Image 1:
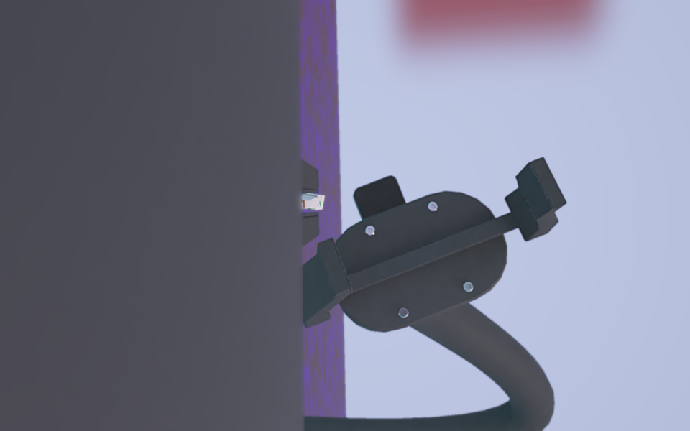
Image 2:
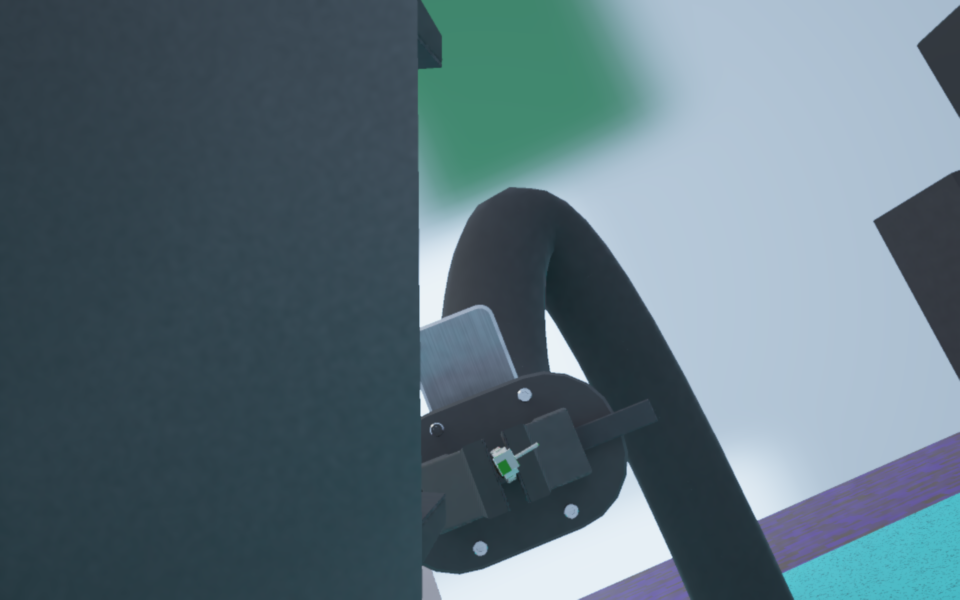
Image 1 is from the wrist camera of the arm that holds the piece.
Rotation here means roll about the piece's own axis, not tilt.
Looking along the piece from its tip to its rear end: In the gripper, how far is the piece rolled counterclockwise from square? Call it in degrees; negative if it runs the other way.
+9
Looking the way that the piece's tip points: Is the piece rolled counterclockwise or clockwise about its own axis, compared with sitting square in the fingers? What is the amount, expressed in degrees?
clockwise, 9°
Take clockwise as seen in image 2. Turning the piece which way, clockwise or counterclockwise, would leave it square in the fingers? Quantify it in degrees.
clockwise, 9°
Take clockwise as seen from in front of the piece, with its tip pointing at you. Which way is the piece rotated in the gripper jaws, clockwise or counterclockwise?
counterclockwise
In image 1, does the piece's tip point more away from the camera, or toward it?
away
